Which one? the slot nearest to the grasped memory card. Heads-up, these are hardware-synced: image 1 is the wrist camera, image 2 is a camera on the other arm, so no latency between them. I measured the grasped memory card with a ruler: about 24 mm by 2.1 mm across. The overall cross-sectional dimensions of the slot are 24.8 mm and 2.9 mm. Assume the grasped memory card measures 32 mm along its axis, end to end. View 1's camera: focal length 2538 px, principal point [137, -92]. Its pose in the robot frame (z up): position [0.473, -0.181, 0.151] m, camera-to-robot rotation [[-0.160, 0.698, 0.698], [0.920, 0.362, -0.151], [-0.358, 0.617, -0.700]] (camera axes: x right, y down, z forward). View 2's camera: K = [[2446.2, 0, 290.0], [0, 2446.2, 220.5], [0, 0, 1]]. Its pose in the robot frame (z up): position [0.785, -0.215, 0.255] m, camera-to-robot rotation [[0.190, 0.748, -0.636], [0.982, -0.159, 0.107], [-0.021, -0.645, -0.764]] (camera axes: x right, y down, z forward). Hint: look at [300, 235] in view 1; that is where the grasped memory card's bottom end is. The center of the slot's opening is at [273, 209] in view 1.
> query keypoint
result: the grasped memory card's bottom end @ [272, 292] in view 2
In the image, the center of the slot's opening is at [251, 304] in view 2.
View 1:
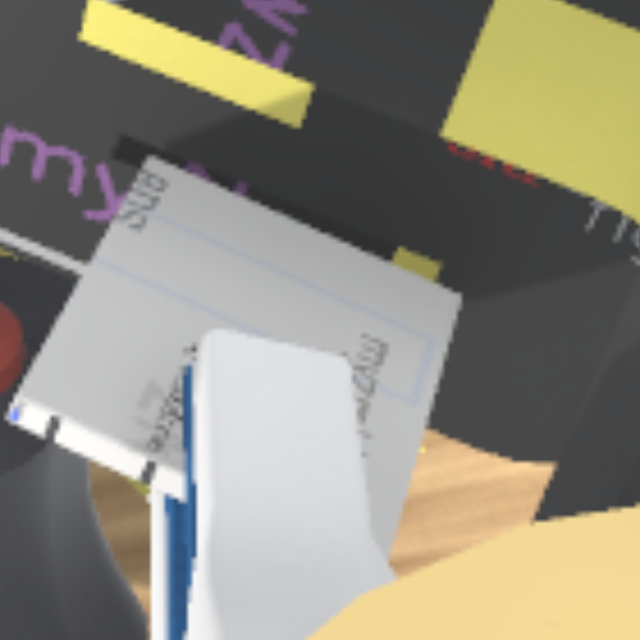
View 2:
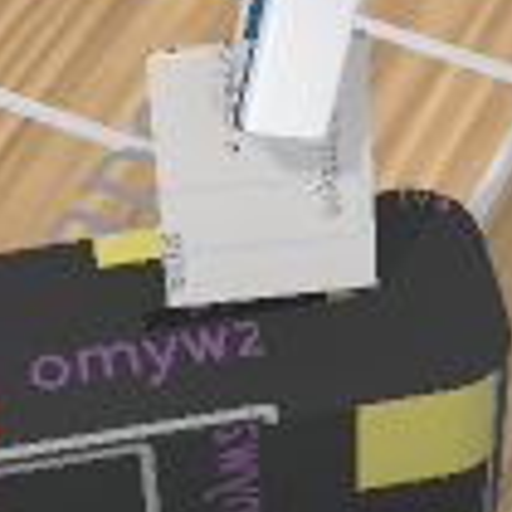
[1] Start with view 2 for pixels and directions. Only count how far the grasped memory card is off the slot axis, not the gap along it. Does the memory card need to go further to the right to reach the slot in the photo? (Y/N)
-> N
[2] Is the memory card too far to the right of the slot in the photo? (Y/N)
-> Y
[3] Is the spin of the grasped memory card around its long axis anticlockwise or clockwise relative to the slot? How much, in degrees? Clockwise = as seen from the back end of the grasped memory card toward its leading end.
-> 4 deg clockwise
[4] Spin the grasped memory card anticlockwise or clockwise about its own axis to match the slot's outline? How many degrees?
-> 4 deg anticlockwise
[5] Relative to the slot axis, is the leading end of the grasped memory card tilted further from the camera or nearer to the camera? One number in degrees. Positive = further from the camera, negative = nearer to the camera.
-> -19
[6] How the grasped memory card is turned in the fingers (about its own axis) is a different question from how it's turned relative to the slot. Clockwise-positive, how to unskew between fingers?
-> -4°
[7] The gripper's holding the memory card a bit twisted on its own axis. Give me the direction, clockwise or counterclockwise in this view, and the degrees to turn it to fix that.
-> Counterclockwise, 4°
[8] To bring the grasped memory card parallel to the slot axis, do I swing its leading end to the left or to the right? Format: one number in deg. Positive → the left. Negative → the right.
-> 1
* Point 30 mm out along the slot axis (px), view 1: [120, 544]
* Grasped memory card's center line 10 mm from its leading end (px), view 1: [270, 306]
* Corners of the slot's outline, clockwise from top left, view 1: [116, 131], [441, 264], [431, 289], [110, 157]
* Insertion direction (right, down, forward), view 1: [0.36, -0.62, 0.70]
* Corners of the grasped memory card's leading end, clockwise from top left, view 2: [167, 299], [374, 277], [376, 286], [168, 308]
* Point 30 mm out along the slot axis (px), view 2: [242, 128]
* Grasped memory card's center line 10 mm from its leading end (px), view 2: [267, 217]
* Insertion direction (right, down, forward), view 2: [0.02, 0.64, 0.76]
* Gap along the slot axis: 1.3 mm
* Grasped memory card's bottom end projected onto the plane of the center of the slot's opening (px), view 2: [272, 299]
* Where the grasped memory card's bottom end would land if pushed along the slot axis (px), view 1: [306, 222]
